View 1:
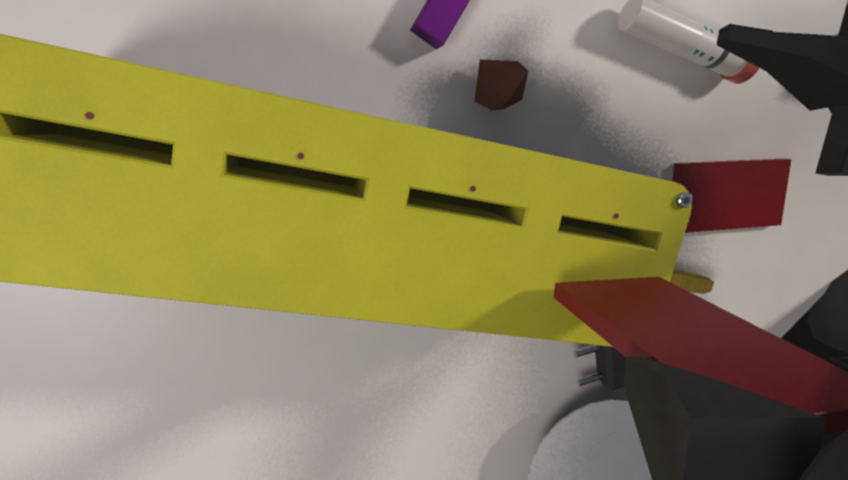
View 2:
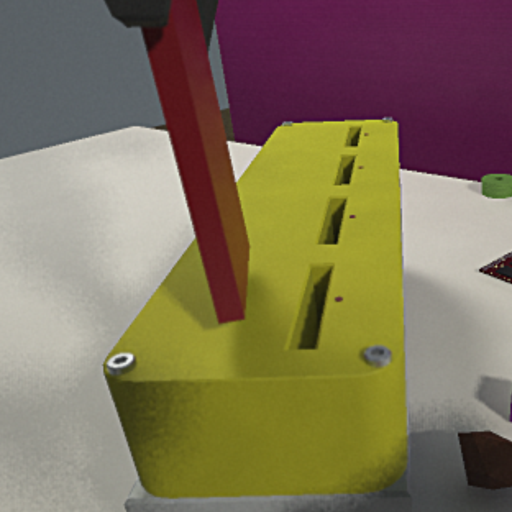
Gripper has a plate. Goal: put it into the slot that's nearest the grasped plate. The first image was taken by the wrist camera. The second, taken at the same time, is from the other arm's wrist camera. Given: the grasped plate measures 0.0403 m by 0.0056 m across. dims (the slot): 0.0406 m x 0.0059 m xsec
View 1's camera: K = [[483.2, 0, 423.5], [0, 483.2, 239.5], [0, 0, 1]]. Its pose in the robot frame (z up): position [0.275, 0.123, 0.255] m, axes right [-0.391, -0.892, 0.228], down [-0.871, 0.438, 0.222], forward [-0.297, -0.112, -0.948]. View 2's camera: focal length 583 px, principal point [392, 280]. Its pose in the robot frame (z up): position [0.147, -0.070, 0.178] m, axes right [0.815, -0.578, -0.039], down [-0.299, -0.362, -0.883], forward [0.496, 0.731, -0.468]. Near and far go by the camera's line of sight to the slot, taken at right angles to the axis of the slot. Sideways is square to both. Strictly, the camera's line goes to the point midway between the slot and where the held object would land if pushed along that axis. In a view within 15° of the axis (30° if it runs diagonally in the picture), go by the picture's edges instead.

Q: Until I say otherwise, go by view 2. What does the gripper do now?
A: Swing the plate's rear end 3 degrees right, pivoting on its tip. Turn it 11 degrees clockwise, as seen from its rear end. Shift the plate 17 mm right and 5 mm toward the camera. Then slide it straight in.
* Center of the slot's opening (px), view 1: [611, 233]
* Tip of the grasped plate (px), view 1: [607, 286]
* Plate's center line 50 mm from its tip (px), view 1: [719, 357]
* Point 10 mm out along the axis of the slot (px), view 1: [628, 239]
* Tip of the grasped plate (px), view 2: [236, 280]
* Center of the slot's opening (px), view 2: [312, 300]
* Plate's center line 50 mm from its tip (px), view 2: [184, 63]
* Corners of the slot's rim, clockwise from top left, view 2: [311, 264], [332, 263], [314, 347], [287, 348]
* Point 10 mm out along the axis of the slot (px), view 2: [308, 264]
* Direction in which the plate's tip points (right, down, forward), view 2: [0.09, 0.88, 0.46]
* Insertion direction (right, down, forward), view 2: [0.04, 0.88, 0.47]
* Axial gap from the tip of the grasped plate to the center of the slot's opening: 6 mm
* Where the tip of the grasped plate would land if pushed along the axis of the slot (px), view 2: [240, 302]
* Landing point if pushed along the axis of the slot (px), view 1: [597, 281]
